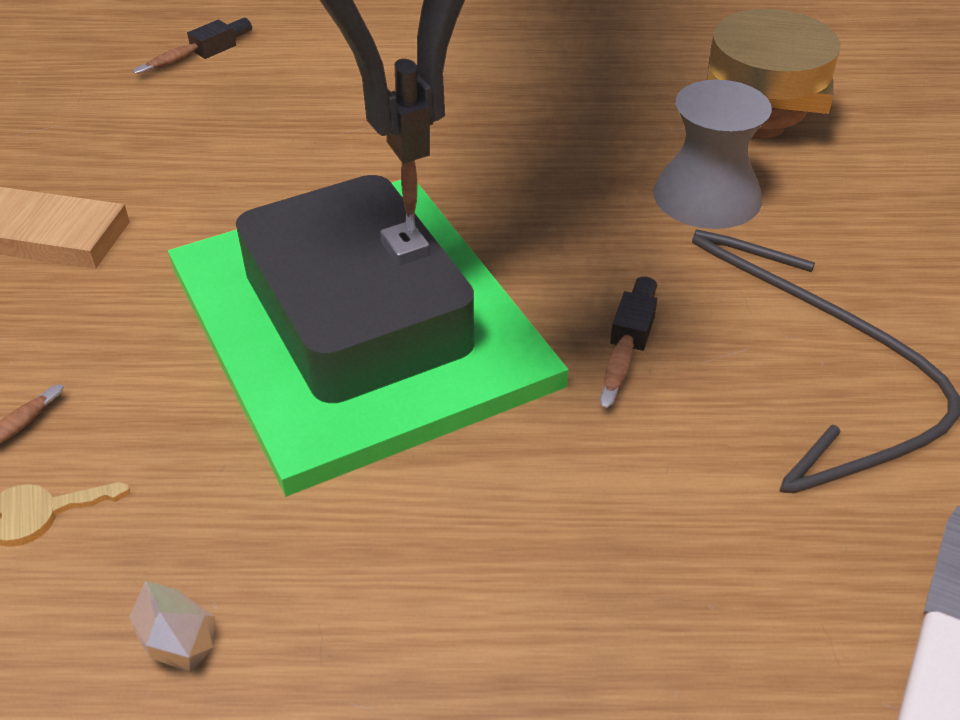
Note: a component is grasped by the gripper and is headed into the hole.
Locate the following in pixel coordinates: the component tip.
[410, 230]

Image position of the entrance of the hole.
[404, 236]

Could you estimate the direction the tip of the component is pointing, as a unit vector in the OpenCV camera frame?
[-0.02, 0.66, 0.75]

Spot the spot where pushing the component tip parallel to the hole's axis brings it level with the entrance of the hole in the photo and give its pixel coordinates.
[410, 234]

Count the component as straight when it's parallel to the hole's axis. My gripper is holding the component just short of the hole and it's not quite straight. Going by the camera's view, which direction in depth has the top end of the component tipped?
Toward the camera

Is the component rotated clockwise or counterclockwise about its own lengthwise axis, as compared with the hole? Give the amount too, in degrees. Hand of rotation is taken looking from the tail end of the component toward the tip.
0°

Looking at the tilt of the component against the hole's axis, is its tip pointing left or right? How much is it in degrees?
left, 1°

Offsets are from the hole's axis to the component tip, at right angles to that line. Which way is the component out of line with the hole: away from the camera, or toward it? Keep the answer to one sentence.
It is out of line away from the camera.

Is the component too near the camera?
No
